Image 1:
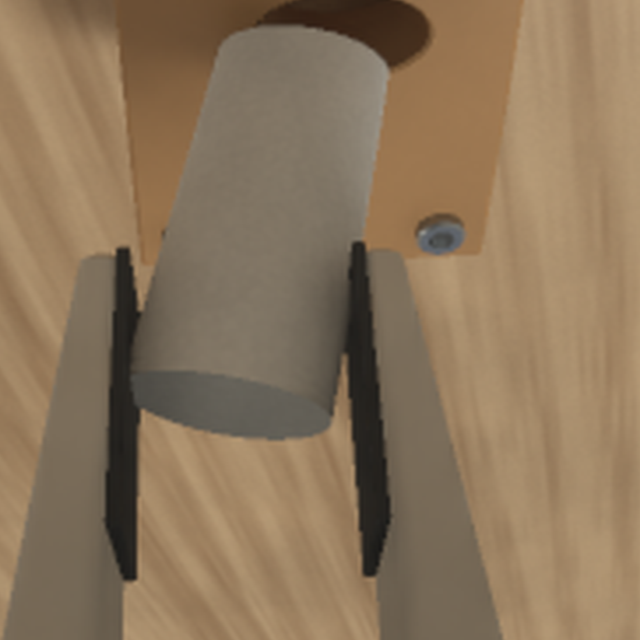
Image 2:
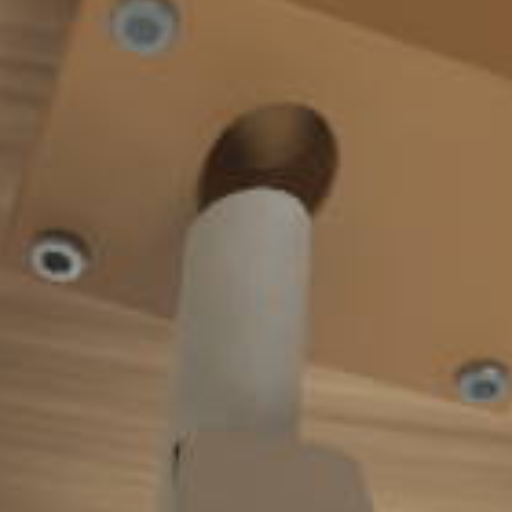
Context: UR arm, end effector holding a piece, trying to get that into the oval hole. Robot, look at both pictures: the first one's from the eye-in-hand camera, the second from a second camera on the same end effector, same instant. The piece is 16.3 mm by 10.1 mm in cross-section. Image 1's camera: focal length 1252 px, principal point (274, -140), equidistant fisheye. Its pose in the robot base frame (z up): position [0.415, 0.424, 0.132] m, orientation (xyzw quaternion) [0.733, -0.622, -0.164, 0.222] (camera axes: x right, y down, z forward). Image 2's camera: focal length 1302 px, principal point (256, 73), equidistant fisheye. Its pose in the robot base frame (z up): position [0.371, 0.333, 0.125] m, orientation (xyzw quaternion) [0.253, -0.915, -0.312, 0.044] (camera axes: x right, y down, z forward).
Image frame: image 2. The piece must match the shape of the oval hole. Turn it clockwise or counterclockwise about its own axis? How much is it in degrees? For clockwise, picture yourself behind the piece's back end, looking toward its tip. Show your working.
Across its tip, its midline runs from (192, 226) to (300, 252)
Matched to the oval hole, that would run from (192, 226) to (300, 252)
So it's rolled about 0°
Answer: 0°

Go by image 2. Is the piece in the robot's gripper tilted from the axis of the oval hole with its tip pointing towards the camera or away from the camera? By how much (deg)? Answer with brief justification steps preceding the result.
If it were straight, the piece would be seen about 44° from end-on
It's seen about 57° from end-on
Its back end leans 57 - 44 = 13° away from the camera, so its tip points towards the camera
Answer: towards, 13°

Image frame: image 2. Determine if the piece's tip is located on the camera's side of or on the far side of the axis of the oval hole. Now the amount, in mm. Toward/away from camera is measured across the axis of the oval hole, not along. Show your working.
Image 2: tip at (247, 239), oval hole at (266, 178)
Image 1: tip at (302, 64), oval hole at (342, 38)
Let g be the gap along the axis, d the offset away from image 2's camera, and s the offset to the right in image 2
s ≈ -1.1 mm
In image 2 it looks 5.5 mm out along the axis: 0.66 g + 0.75 d + 0.01 s = 5.5
In image 1 it looks -4.0 mm across the axis (right is positive): -0.99 d + 0.13 s = -4.0
Solving: g = 3.9 mm, d = 3.9 mm
Answer: far side, 3.9 mm
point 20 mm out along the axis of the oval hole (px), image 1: (361, 187)
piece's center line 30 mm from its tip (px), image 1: (242, 331)
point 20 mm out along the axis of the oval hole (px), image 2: (247, 350)
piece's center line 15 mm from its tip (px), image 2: (234, 393)
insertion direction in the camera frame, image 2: [0.08, -0.59, 0.80]
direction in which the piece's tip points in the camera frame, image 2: [0.07, -0.76, 0.65]
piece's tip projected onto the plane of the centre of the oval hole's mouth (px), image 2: (250, 210)
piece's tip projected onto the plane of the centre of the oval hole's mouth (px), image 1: (300, 38)
